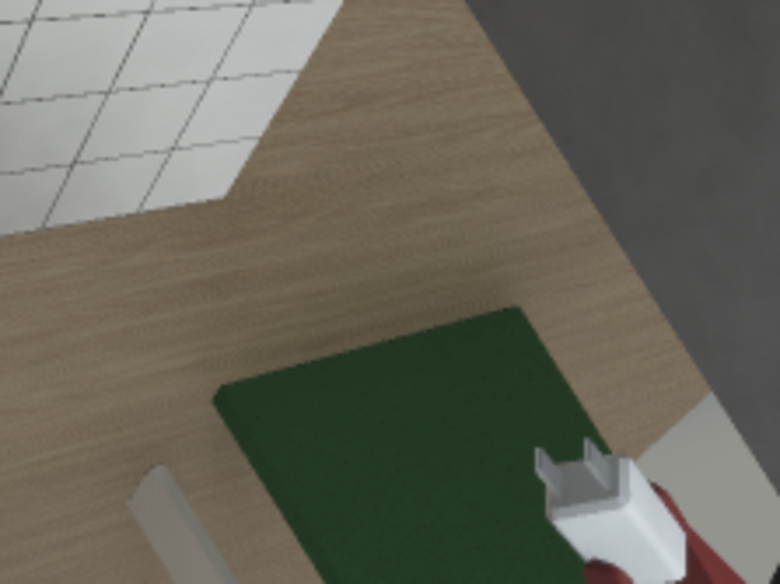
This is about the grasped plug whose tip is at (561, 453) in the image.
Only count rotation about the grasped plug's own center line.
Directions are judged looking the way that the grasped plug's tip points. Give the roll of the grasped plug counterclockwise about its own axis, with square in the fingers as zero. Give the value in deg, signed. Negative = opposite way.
-25
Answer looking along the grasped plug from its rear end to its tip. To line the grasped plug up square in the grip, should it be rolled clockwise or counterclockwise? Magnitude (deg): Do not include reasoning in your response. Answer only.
counterclockwise, 25°
